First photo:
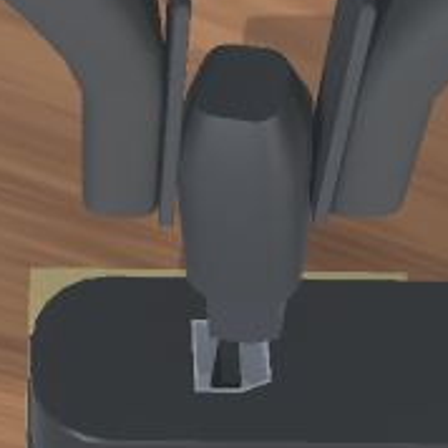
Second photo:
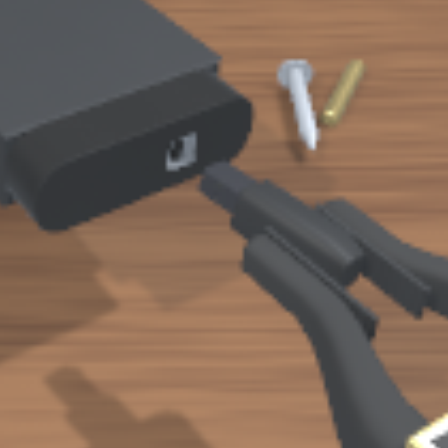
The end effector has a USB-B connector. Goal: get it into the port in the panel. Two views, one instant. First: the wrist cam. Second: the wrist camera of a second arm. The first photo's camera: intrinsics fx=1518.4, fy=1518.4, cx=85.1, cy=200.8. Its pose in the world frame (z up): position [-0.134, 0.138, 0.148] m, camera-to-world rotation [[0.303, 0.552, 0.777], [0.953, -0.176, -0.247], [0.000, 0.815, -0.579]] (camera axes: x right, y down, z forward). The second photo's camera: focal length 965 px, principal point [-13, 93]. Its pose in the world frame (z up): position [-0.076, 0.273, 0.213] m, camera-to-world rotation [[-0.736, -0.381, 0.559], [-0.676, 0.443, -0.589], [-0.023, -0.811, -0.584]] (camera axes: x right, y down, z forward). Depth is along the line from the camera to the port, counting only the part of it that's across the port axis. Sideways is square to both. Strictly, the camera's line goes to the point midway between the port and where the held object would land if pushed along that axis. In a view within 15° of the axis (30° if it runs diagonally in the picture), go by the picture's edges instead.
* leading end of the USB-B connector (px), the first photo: [249, 312]
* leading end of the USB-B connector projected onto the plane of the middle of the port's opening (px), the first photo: [237, 366]

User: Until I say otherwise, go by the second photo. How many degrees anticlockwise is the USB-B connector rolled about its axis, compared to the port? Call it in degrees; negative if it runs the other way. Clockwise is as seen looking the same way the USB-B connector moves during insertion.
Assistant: -14
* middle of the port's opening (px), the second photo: [180, 152]
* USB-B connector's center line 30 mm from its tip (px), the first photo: [244, 148]

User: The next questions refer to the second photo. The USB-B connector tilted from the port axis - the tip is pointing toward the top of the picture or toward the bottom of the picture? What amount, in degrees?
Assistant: down, 7 deg
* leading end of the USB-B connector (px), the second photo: [210, 177]
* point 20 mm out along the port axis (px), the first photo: [251, 260]
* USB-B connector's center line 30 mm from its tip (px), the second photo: [313, 247]

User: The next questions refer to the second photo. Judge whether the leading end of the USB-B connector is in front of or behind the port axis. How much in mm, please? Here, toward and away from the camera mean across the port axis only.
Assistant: in front, 1.5 mm

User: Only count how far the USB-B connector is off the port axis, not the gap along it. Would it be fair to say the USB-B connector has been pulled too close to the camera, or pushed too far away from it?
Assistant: pulled

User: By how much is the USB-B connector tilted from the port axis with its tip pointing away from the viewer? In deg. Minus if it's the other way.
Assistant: -4

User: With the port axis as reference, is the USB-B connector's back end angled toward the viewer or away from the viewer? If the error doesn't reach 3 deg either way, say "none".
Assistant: away
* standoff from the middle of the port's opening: 11.8 mm
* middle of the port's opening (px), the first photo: [231, 355]
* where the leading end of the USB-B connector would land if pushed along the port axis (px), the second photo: [179, 149]
